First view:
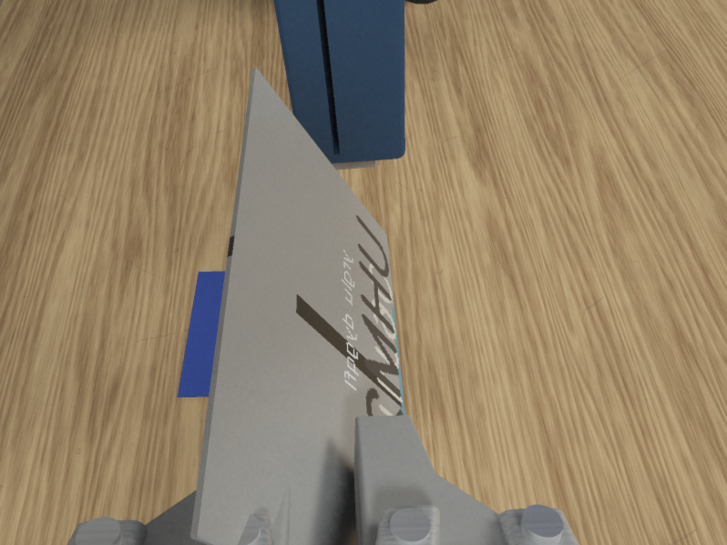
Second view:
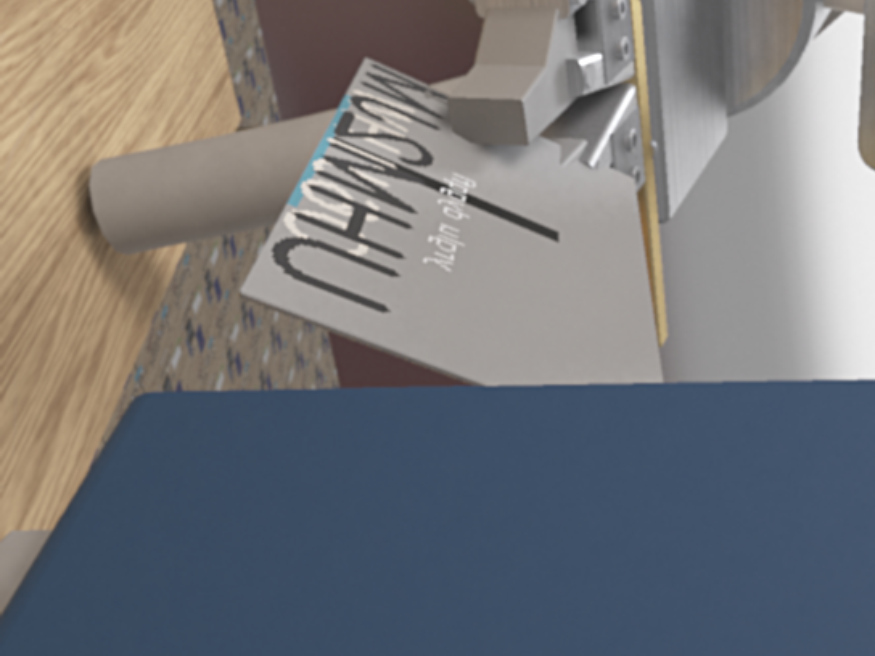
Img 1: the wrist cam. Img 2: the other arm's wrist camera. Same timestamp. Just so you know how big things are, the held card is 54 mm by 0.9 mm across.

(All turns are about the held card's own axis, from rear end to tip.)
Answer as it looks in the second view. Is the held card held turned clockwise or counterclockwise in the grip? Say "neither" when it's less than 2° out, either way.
clockwise
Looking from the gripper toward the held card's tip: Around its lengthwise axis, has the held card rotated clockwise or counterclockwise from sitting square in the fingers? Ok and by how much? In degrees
31.8° counterclockwise
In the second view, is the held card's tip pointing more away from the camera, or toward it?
toward
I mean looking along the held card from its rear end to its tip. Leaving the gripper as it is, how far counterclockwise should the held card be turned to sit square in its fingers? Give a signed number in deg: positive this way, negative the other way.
-31.8
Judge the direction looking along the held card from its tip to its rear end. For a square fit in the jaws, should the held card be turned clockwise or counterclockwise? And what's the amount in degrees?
31.8° counterclockwise
